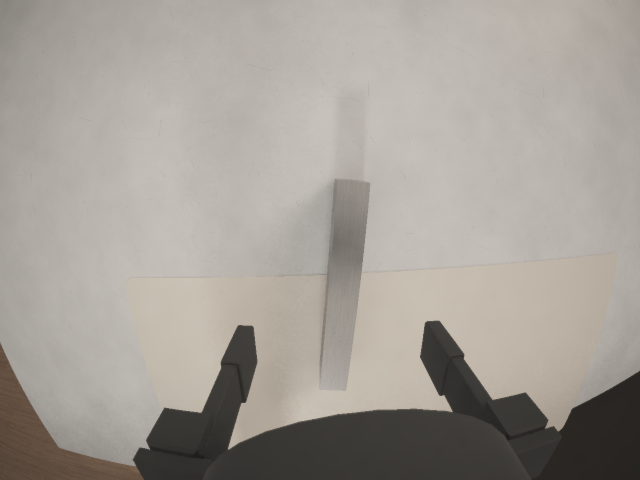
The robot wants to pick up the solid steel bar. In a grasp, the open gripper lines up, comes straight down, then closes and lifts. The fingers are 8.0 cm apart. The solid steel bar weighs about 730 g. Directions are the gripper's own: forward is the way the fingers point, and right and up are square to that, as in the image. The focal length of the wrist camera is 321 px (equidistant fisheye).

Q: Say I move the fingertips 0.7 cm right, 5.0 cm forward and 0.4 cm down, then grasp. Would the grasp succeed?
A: No.

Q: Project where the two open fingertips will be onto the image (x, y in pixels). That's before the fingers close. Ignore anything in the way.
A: (281, 308) and (408, 305)
